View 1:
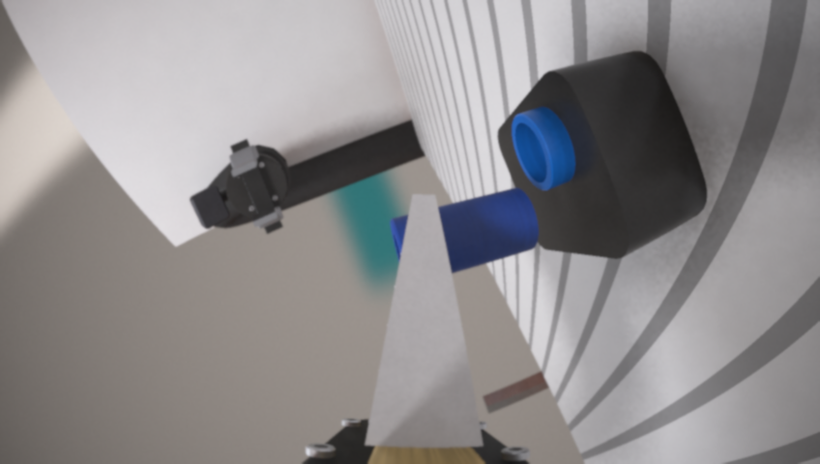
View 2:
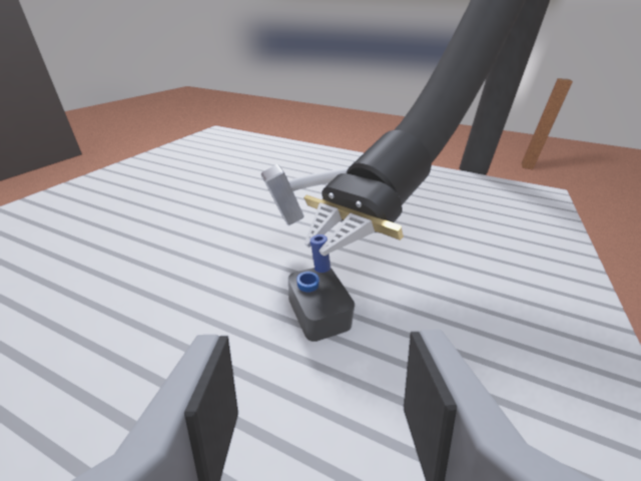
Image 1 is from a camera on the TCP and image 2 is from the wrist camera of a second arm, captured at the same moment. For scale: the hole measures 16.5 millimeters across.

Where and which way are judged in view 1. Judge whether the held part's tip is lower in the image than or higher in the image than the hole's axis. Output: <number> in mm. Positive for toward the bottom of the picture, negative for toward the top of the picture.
14.9

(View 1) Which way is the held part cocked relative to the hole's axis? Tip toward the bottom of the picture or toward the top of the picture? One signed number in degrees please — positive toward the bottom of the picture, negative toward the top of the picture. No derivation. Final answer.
7

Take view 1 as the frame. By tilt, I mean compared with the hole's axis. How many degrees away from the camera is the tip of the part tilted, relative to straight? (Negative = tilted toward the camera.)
7°

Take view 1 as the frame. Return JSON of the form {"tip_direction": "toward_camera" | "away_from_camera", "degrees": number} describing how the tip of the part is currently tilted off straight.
{"tip_direction": "away_from_camera", "degrees": 7}

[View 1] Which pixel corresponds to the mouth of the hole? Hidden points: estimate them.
x=530, y=153

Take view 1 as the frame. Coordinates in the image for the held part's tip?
x=522, y=218

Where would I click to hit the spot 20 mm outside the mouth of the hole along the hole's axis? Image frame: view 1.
x=460, y=178

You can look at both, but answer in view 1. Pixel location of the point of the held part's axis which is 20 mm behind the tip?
x=447, y=239

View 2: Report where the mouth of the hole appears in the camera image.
x=308, y=278

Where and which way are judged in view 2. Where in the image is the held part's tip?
x=322, y=267

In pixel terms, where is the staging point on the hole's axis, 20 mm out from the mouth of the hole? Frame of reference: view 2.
x=308, y=262

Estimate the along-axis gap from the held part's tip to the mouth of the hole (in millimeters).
9.0

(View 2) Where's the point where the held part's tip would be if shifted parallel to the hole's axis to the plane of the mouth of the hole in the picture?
x=322, y=274

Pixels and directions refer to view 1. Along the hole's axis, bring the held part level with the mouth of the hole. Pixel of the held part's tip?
x=552, y=206

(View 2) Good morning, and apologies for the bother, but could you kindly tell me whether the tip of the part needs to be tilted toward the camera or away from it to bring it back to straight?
Away
